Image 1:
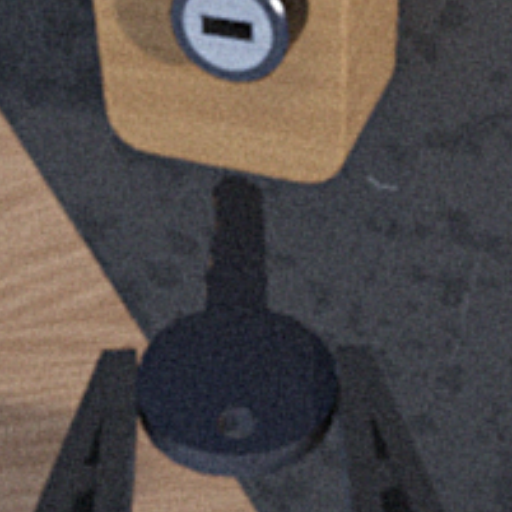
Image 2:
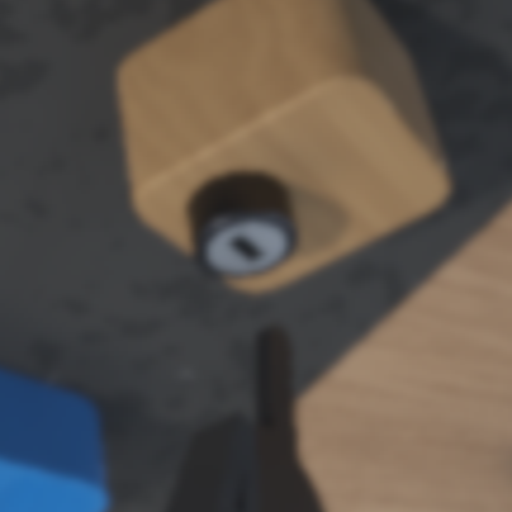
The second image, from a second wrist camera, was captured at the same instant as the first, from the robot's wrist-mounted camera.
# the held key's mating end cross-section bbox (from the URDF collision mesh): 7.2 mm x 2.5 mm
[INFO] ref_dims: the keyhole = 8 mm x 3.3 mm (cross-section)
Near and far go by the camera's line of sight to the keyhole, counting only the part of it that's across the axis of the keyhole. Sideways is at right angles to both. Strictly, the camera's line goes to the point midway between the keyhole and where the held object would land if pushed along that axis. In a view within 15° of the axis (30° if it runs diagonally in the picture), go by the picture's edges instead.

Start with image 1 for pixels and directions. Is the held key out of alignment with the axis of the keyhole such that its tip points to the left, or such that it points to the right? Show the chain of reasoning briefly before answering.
Tip at (234, 183)
30 mm back along its center line: (236, 355)
If it were straight, that would be at (133, 335)
The difference has a component of 93.7 px to the right
At about 9.22 px/mm, that's 93.7 / 9.22 = 10.2 mm
Its tail end leans asin(10.2 / 30) = 20° that way, so its tip points to the left
Final answer: left
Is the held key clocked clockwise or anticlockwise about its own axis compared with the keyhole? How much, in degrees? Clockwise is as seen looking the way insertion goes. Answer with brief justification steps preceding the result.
Across its tip, its midline runs from (225, 183) to (242, 183)
Matched to the keyhole, that would run from (225, 183) to (242, 182)
So it's rolled about 2° clockwise
Final answer: clockwise, 2°
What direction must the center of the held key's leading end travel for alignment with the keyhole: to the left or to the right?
left
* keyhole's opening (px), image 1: (227, 28)
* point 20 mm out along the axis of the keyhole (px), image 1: (169, 99)
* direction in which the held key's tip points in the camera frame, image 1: [-0.02, -0.64, 0.77]
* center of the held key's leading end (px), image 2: (276, 333)
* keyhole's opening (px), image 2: (246, 248)
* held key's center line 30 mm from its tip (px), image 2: (278, 483)
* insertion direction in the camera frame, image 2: [-0.18, -0.85, 0.49]
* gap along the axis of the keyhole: 25.1 mm
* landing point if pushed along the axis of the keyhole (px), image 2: (249, 198)
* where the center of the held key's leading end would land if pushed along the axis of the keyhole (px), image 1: (298, 85)
